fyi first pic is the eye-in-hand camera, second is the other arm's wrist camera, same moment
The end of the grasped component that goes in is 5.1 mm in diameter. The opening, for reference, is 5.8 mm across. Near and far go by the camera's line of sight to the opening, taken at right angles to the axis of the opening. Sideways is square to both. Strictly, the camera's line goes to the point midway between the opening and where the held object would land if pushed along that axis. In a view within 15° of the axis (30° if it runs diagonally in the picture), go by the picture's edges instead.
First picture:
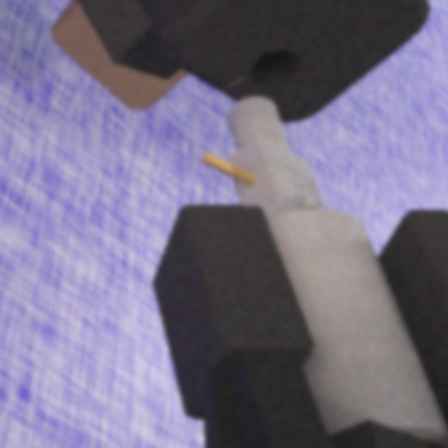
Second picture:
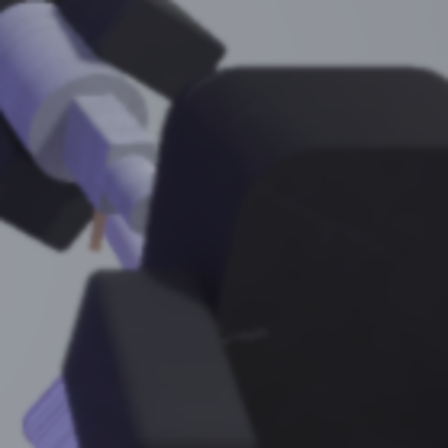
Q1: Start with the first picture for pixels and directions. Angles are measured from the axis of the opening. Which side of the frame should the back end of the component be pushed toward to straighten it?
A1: Right

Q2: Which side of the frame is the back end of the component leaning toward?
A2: Left

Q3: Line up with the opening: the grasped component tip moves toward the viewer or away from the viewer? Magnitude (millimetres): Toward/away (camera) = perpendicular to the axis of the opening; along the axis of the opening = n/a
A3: away, 5.6 mm

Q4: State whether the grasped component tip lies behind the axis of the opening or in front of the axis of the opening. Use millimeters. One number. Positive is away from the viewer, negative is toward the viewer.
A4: -5.6

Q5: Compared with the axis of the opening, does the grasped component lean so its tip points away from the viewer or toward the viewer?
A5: toward

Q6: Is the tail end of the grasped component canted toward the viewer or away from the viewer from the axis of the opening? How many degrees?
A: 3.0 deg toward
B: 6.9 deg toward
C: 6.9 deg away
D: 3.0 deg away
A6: C
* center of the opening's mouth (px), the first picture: (275, 69)
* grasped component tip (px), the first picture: (250, 112)
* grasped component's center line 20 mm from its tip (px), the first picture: (303, 265)
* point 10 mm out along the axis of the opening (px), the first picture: (302, 123)
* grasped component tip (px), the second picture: (155, 214)
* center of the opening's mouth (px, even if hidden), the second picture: (228, 195)
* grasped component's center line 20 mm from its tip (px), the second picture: (81, 120)
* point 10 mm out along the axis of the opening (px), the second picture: (188, 148)
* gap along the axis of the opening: 10.9 mm
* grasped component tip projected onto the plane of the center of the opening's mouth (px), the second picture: (194, 271)
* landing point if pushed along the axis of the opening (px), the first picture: (224, 52)

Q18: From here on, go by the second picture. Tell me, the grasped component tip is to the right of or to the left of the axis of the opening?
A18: left

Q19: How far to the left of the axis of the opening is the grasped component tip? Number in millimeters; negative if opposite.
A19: 5.7
